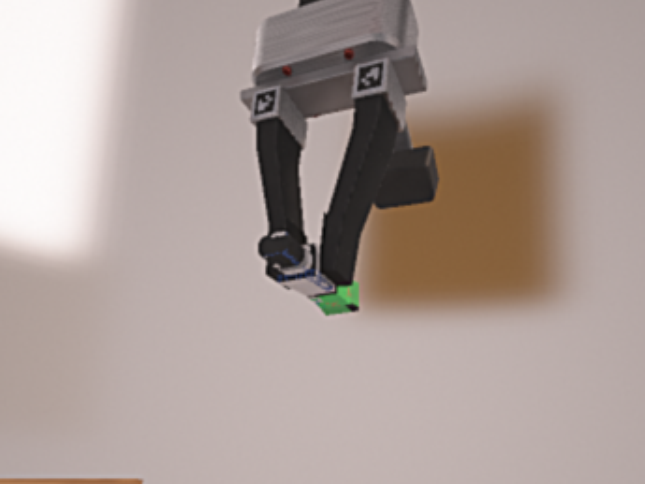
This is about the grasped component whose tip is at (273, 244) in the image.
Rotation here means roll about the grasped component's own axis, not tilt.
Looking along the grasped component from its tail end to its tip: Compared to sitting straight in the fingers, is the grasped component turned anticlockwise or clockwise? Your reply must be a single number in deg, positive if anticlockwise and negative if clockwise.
-6
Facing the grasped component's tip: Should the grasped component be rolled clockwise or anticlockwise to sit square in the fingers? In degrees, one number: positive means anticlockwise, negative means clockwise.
-6
